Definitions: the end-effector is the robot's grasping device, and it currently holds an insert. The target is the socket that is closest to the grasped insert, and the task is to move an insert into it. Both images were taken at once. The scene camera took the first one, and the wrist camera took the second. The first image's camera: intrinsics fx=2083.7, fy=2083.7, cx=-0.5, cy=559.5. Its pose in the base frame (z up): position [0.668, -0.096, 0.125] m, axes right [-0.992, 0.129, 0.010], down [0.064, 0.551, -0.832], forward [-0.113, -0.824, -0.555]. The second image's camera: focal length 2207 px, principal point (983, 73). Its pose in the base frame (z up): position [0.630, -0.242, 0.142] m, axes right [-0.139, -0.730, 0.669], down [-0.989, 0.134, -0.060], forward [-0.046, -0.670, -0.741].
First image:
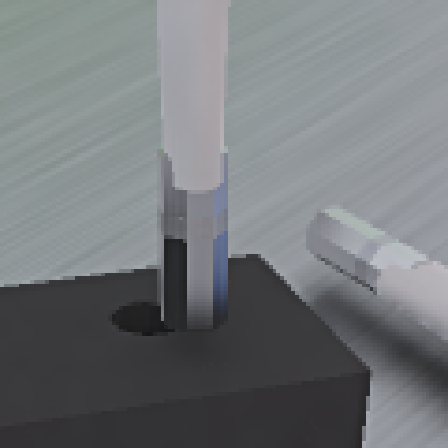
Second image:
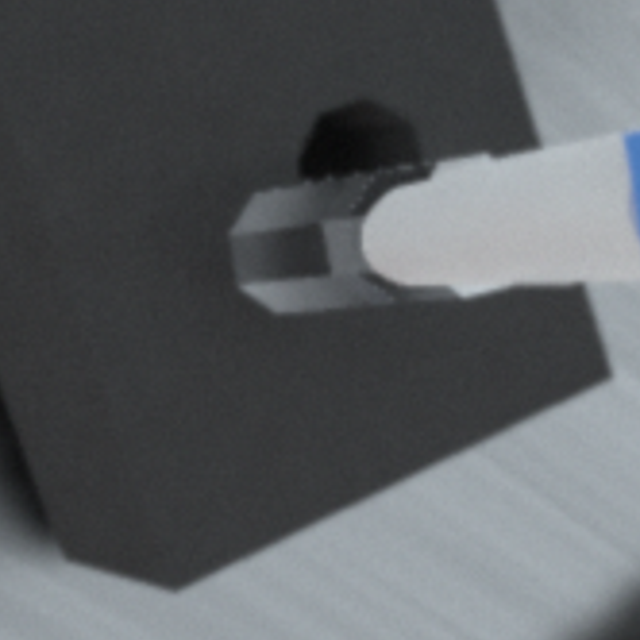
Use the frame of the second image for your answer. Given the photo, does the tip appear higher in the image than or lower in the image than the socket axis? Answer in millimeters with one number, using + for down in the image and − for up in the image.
4.6
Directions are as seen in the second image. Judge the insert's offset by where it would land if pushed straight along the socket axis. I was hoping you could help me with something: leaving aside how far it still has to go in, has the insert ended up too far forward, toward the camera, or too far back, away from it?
forward
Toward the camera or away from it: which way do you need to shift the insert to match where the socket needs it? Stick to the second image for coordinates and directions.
Away
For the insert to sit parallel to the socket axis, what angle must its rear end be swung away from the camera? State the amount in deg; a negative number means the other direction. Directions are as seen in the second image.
-4.1
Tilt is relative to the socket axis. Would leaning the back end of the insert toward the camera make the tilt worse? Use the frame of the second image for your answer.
No
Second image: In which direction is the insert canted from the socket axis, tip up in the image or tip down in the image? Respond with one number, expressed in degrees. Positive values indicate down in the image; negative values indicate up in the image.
3.5
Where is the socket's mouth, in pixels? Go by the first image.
(147, 317)
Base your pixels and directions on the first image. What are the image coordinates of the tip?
(193, 320)
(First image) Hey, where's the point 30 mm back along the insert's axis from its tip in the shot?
(192, 49)
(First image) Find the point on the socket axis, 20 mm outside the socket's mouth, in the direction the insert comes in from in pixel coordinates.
(156, 151)
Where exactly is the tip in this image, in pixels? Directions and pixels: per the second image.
(286, 249)
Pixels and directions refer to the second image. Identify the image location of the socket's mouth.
(363, 167)
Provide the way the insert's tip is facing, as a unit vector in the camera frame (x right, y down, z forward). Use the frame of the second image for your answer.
[-0.72, 0.12, 0.69]
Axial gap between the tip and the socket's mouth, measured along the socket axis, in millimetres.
3.1 mm
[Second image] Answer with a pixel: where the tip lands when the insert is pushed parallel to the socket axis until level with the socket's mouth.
(263, 249)
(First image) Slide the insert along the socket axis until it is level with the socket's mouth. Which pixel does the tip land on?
(191, 344)
